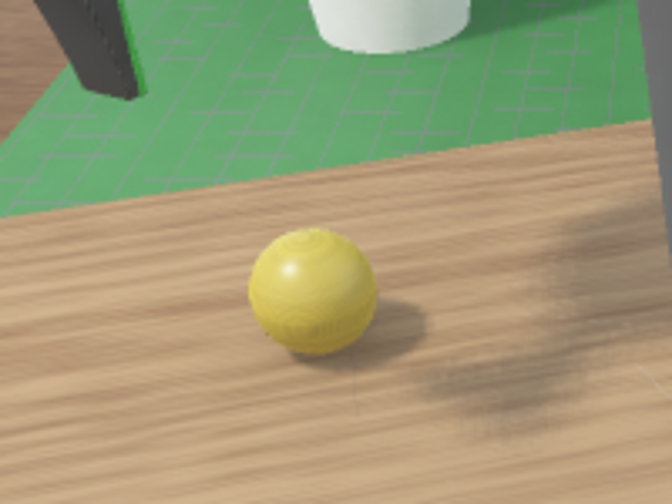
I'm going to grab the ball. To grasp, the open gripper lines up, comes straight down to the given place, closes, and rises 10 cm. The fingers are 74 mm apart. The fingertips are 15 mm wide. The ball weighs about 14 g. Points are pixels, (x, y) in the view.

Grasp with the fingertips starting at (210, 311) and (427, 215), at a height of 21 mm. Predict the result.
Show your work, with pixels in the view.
Way in: clear.
The fingers overlap it by 15 mm from their tips.
Width at the pads: 34 mm
Once gripped, the pads press on it about 10° from head-on.
Weight: about 14 g
Center of mass: (313, 291), 7 mm horizontally from the middle of where it's gripped
The pads can hold that.
Answer: It's held firmly, and lifts cleanly.
